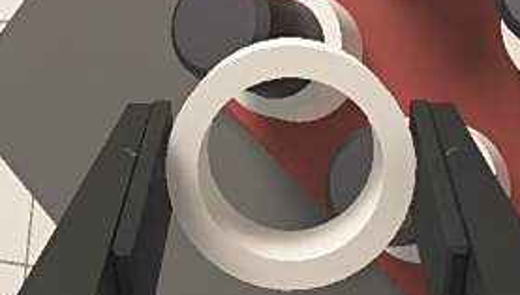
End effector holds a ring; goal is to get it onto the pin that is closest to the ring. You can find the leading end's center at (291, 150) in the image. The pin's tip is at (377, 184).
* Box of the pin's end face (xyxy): [330, 133, 426, 235]
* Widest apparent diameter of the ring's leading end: 222 px
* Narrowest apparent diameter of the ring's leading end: 217 px
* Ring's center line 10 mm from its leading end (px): (291, 164)
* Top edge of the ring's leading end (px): (305, 39)
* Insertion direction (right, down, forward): [0.40, 0.07, 0.91]
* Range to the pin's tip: 15.6 cm
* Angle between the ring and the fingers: 20°
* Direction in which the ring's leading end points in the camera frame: [-0.01, -0.17, 0.98]
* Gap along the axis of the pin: 38.3 mm
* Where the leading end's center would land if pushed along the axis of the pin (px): (383, 164)

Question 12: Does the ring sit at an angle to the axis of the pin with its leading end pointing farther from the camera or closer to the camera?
Farther

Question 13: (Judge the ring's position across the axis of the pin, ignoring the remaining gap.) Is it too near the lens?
Yes

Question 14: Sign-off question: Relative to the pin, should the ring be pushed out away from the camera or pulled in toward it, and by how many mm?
Out away from the camera, 0.7 mm

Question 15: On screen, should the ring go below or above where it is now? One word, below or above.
below

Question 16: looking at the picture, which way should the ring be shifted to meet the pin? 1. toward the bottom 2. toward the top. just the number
1

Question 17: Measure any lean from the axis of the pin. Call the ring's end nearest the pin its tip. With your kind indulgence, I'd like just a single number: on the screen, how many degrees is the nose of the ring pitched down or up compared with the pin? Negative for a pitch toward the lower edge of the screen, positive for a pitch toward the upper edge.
+11°
